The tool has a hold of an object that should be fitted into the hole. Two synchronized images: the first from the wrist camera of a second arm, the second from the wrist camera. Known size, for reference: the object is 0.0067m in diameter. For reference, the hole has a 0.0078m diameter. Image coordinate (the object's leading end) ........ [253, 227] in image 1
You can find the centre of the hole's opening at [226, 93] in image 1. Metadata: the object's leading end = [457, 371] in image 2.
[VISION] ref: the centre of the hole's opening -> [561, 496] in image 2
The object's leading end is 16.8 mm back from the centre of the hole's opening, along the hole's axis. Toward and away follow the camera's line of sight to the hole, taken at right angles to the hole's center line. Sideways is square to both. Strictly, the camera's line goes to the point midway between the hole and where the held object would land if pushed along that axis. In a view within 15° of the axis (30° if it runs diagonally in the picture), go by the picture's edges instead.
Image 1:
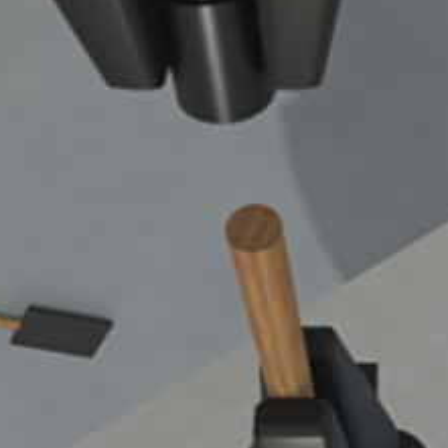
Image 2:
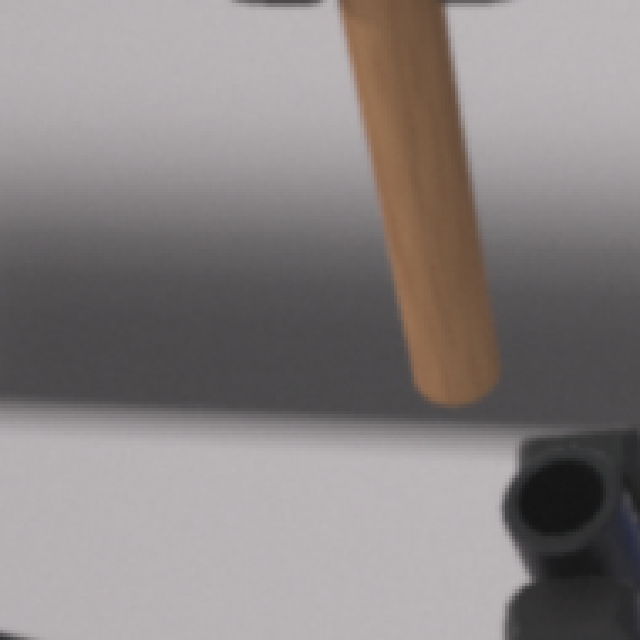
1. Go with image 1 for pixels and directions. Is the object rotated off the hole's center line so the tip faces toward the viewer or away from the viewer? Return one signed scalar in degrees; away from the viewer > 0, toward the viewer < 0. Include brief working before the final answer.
Tip at [253, 227]
30 mm back along its center line: [279, 341]
If it were straight, that would be at [277, 373]
The difference has a component of 29.1 px away from the viewer
At about 5.9 px/mm, that's 29.1 / 5.9 = 4.9 mm
Its tail end leans asin(4.9 / 30) = 9° that way, so its tip points toward the viewer
Answer: -9
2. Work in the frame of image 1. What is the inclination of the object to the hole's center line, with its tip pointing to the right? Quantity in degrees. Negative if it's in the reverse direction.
-2
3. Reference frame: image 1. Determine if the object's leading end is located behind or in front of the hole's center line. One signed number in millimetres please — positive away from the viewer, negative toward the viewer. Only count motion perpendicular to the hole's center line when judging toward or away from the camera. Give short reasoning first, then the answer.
Image 1: tip at [253, 227], hole at [226, 93]
Image 2: tip at [457, 371], hole at [561, 496]
Let g be the gap along the axis, d the offset away from image 1's camera, and s the offset to the right in image 1
s ≈ 0.5 mm
In image 1 it looks 15.9 mm out along the axis: 0.76 g - 0.65 d = 15.9
In image 2 it looks -3.6 mm across the axis (right is positive): 0.82 d + 0.57 s = -3.6
Solving: g = 16.9 mm, d = -4.7 mm
Answer: -4.7
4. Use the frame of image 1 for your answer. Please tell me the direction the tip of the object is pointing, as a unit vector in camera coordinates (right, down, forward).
[0.00, -0.54, -0.84]
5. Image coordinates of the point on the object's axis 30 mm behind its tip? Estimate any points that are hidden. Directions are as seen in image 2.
[409, 101]
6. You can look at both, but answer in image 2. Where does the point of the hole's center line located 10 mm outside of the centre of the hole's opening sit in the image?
[532, 429]
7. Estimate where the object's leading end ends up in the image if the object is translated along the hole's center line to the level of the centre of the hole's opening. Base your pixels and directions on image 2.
[511, 487]
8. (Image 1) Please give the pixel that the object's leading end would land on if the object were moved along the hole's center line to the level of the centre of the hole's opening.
[236, 121]
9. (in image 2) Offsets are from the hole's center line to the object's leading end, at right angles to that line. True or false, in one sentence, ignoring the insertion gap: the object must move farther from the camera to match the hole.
False, it must not move farther from the camera.
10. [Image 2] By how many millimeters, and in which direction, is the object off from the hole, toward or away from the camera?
3.2 mm away from the camera
